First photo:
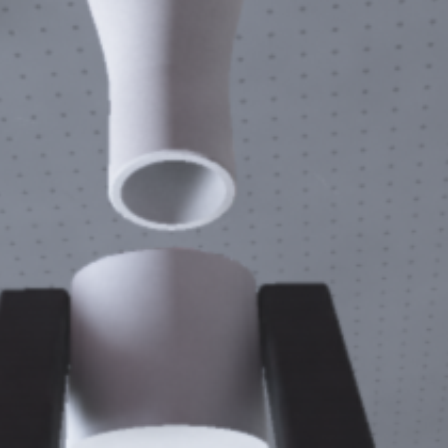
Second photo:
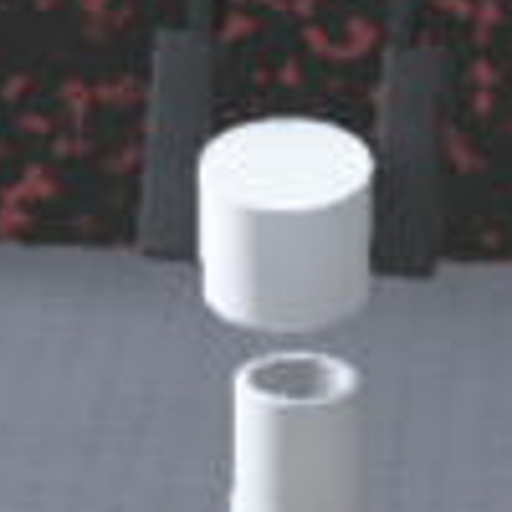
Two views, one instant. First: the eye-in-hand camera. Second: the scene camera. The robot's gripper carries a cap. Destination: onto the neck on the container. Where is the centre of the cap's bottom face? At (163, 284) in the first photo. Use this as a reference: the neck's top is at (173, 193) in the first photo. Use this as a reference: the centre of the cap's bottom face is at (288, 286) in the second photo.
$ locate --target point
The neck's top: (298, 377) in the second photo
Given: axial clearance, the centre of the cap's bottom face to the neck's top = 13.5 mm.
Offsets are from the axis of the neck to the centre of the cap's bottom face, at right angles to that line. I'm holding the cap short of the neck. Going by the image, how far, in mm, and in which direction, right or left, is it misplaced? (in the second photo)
1.6 mm, left

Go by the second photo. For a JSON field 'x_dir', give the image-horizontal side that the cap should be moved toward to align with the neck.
right

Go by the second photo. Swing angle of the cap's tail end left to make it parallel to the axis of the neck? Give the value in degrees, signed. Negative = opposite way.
-2

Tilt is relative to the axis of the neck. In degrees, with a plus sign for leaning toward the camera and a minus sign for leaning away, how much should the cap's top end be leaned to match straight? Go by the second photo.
-11°
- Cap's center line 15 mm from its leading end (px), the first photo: (166, 411)
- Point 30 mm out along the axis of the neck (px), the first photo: (180, 413)
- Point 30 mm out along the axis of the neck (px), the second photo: (301, 174)
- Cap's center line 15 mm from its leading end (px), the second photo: (286, 193)
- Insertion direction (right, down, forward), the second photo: [-0.02, 0.92, 0.40]
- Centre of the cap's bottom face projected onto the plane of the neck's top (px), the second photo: (286, 377)
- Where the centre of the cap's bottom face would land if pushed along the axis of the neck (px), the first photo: (161, 194)
